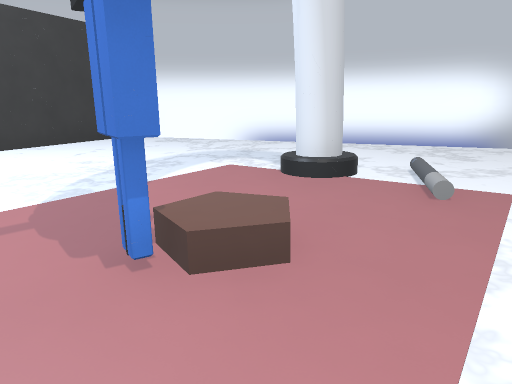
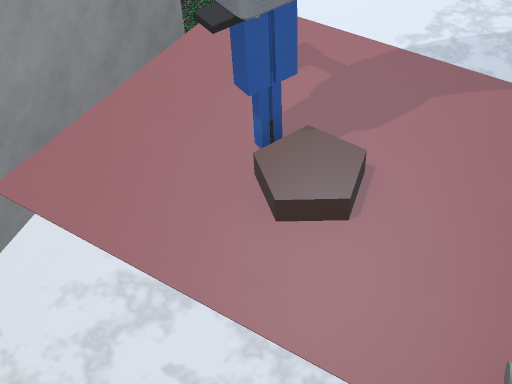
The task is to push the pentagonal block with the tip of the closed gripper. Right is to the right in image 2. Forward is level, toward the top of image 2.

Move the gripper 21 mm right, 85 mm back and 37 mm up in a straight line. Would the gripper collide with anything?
Yes.
